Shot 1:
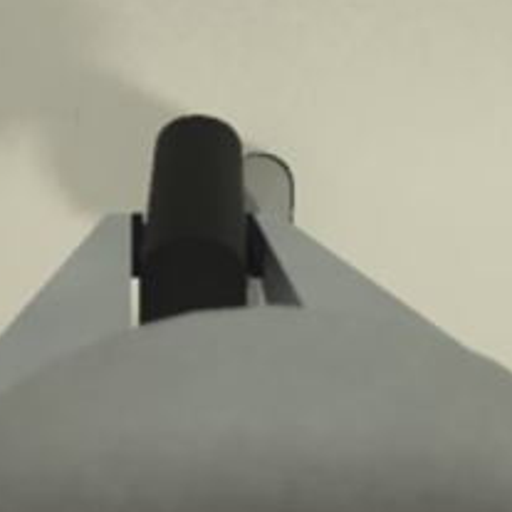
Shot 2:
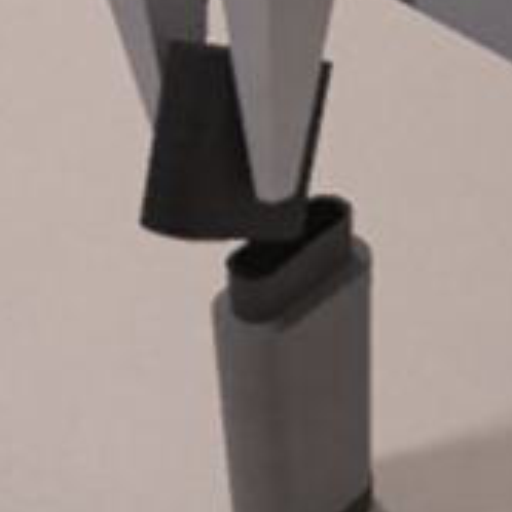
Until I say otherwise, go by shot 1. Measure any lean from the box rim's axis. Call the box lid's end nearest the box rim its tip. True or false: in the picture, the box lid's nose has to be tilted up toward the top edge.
False
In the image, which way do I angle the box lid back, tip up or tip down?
Tip down
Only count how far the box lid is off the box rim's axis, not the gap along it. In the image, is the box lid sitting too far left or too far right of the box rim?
Right
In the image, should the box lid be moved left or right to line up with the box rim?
Left
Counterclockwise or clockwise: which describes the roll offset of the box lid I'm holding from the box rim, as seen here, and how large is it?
Clockwise, 3°.
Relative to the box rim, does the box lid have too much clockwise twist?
Yes.
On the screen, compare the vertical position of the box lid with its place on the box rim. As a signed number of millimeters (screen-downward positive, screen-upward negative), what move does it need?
+18 mm
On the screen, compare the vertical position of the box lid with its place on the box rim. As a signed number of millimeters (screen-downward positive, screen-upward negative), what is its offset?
-18 mm
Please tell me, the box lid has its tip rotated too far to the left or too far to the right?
Too far to the left.
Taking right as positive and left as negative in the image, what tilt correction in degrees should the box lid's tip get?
8°
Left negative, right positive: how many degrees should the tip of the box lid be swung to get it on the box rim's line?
8°
